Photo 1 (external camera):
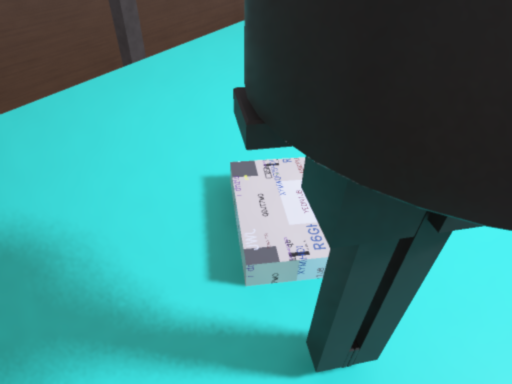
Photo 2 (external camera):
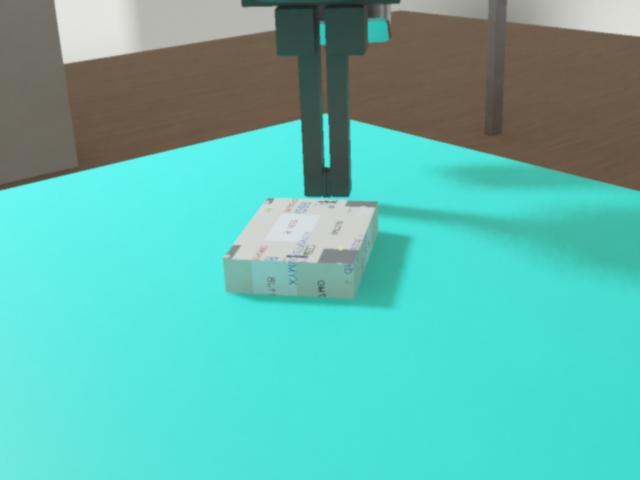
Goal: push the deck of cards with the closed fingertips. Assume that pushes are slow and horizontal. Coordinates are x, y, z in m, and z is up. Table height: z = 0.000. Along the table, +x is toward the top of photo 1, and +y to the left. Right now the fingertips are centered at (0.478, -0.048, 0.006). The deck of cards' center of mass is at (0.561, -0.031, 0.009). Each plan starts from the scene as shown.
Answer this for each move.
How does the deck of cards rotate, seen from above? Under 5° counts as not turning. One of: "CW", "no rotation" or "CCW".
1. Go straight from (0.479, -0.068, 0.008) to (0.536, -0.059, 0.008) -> CCW
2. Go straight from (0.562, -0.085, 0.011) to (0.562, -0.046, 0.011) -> no rotation
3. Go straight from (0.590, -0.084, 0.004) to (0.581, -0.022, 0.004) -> CCW
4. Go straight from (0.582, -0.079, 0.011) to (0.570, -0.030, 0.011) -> CCW
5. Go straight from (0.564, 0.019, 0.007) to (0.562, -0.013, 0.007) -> no rotation
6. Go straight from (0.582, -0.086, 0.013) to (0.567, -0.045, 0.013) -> no rotation
